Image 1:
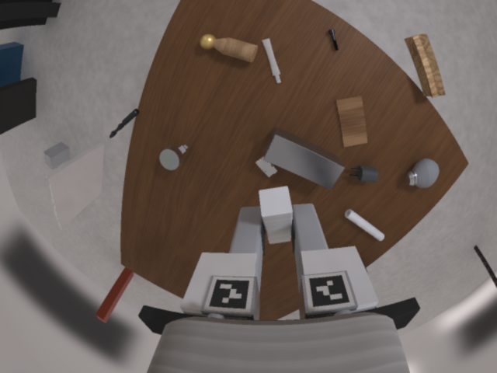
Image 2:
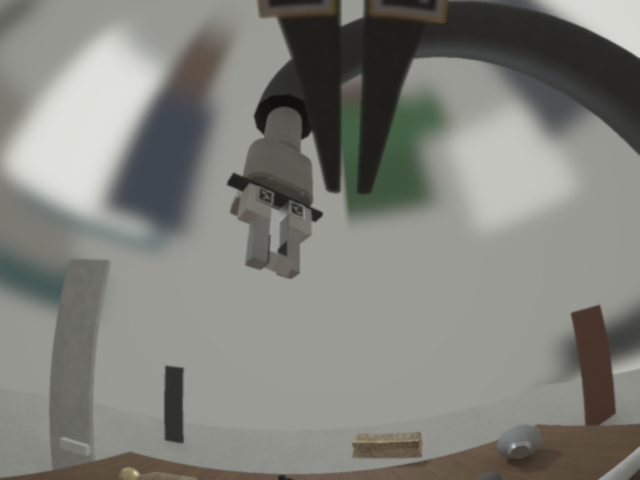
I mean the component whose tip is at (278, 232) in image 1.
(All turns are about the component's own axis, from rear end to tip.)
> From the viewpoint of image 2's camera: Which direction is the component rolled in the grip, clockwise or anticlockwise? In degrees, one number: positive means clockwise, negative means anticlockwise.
5
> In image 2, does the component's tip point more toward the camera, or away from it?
toward
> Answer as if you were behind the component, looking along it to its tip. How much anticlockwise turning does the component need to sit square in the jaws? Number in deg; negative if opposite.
-5
